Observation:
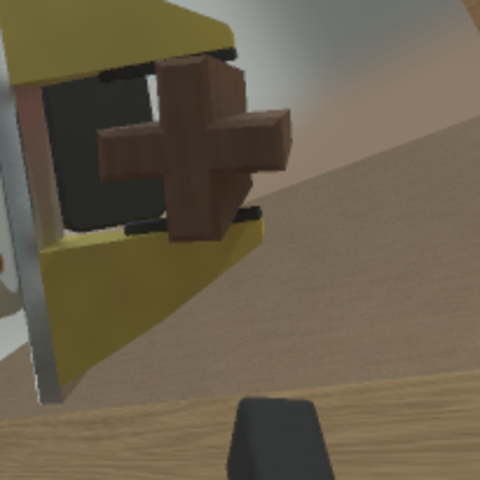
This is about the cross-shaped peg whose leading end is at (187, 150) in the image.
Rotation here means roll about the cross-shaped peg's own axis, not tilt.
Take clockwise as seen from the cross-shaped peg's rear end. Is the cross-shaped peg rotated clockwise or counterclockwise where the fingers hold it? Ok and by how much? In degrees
5° counterclockwise
